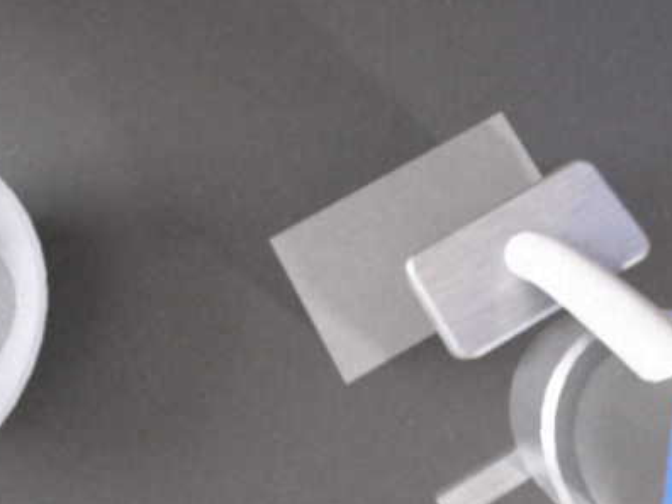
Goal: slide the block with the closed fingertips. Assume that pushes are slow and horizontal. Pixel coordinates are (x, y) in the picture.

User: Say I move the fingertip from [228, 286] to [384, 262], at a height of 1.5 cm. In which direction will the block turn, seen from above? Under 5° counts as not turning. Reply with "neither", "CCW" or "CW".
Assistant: neither
